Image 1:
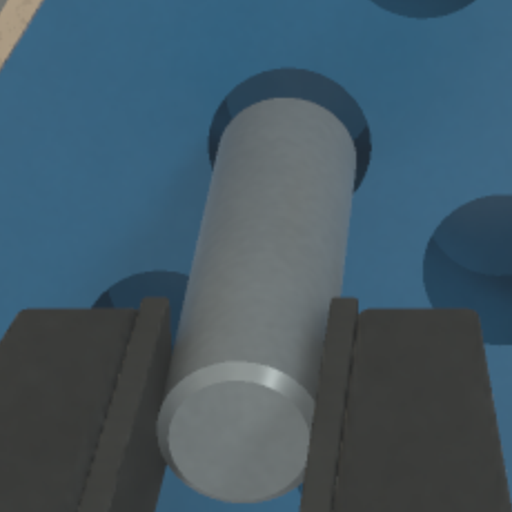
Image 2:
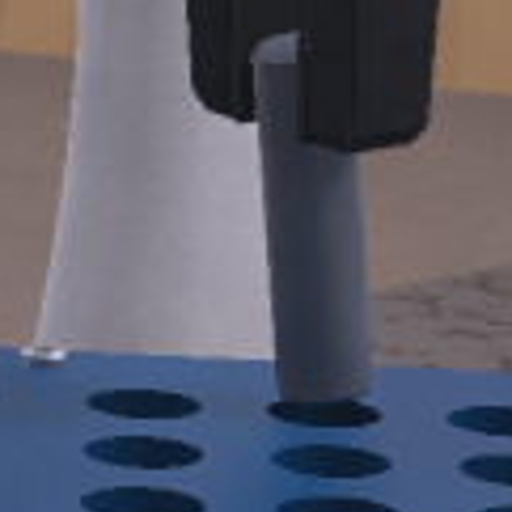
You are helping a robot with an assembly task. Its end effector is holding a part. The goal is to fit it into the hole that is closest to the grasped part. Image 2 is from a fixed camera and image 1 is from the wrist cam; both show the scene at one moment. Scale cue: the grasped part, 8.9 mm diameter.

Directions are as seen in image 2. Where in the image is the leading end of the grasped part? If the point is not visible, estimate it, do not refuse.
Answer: (326,393)
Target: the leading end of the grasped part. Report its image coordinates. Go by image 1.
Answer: (287,154)
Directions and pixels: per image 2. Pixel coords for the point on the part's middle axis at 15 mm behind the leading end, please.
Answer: (315,231)
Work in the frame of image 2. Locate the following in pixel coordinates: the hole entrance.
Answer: (324,412)
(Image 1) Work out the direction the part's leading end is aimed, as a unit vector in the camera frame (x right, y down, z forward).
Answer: [0.00, -0.37, 0.93]
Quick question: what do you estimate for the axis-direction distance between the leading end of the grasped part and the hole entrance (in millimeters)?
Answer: 1.8
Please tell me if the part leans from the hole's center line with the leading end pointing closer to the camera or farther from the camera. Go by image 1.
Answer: closer
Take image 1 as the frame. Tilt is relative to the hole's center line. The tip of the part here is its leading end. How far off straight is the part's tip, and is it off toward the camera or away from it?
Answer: 9°, toward the camera
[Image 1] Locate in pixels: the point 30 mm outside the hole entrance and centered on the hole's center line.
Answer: (254,330)
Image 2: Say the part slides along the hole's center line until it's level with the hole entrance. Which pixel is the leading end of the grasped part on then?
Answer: (324,412)
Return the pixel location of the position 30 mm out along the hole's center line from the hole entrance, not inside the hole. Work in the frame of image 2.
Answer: (349,78)
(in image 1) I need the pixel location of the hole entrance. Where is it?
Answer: (289,145)
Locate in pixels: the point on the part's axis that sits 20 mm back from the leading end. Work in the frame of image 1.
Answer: (259,320)
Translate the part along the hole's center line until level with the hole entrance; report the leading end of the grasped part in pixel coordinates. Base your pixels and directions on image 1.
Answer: (289,145)
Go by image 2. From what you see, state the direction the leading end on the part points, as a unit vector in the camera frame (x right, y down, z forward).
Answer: [0.11, 0.87, 0.48]
